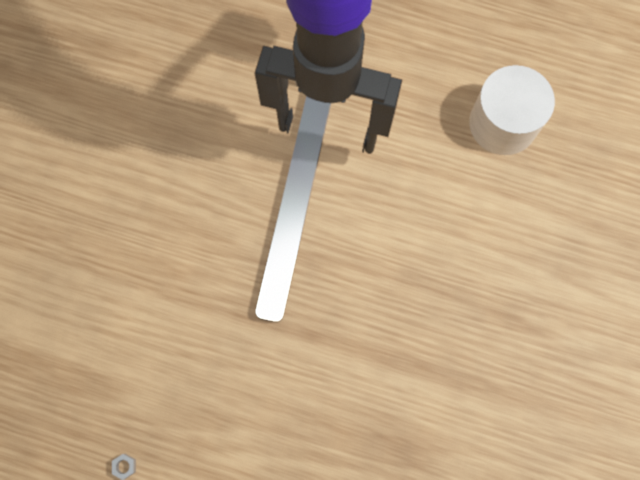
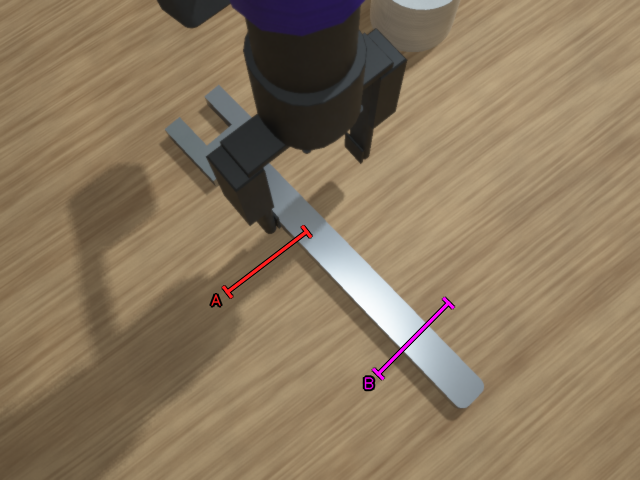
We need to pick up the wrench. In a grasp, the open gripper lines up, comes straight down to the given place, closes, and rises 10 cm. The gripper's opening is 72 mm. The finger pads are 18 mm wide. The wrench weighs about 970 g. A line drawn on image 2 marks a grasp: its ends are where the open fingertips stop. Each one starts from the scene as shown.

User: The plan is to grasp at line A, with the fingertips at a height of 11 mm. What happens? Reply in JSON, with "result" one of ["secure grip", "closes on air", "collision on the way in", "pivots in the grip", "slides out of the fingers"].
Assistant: {"result": "collision on the way in"}

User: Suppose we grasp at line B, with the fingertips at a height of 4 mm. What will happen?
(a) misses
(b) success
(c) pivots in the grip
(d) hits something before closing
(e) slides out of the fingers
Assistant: c

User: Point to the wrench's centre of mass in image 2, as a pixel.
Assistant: [312, 233]
